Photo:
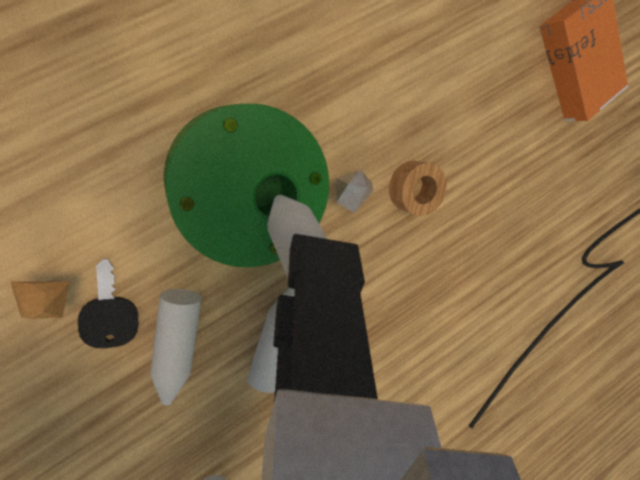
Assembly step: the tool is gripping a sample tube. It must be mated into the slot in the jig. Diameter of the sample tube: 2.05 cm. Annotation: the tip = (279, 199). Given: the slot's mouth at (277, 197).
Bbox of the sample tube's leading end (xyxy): [274, 195, 284, 204]
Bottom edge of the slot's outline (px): (278, 218)
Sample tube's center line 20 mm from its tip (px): (291, 224)
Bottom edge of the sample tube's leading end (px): (279, 204)
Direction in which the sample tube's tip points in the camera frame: [-0.34, -0.61, 0.72]
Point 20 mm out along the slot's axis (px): (290, 205)
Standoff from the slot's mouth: 6.5 mm
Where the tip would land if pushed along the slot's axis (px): (275, 197)

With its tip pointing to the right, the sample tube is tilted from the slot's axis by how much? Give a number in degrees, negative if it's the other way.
1.2

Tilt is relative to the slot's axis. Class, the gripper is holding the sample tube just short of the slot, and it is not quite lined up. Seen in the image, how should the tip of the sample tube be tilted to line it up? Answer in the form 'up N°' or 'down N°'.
down 21.1°
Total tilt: 21.1 deg
